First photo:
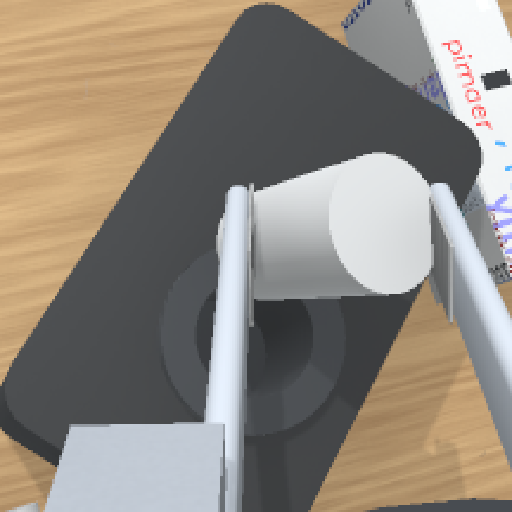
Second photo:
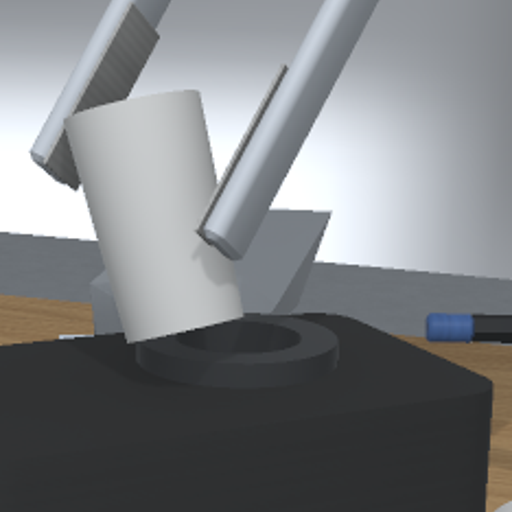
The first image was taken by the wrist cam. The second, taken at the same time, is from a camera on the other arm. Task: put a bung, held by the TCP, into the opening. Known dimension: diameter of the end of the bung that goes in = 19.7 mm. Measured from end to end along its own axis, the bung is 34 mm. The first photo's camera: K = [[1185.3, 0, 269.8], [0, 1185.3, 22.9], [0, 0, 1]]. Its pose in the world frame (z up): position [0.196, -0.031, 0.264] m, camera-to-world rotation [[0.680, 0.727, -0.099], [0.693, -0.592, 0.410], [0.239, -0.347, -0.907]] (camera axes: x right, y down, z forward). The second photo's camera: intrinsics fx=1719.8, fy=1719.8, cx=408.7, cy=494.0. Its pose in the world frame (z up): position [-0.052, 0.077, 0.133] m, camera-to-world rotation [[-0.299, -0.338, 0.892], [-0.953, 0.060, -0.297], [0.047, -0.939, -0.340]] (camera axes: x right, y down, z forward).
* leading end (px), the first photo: (262, 245)
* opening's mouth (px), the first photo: (255, 334)
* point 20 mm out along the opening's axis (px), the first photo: (284, 320)
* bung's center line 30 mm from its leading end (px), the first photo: (368, 225)
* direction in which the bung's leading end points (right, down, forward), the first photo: [-0.54, 0.25, 0.80]
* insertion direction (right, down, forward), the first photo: [-0.24, 0.35, 0.91]
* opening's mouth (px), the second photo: (238, 336)
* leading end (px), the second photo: (185, 329)
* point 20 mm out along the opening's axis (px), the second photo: (239, 213)
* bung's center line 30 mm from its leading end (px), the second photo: (138, 135)
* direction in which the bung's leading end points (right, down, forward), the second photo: [0.22, 0.97, 0.14]
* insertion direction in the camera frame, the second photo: [-0.05, 0.94, 0.34]
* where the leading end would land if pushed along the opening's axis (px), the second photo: (185, 355)
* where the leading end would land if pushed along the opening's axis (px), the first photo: (257, 249)
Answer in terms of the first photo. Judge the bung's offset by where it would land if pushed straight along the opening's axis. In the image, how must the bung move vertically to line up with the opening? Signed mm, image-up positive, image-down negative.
-14.5 mm
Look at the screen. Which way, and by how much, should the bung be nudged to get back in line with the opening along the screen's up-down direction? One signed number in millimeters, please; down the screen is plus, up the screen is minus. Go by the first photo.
+14.5 mm
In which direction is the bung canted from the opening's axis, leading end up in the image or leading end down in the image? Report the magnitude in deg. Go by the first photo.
up, 3°
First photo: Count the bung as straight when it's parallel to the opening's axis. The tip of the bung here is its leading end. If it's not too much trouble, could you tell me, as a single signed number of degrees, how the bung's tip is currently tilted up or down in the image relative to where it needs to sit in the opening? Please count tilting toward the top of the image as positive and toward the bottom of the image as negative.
+3°
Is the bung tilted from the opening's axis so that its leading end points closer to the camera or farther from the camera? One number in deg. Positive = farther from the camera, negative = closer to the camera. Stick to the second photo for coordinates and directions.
-13
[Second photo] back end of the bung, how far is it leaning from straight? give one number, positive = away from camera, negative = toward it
+13°
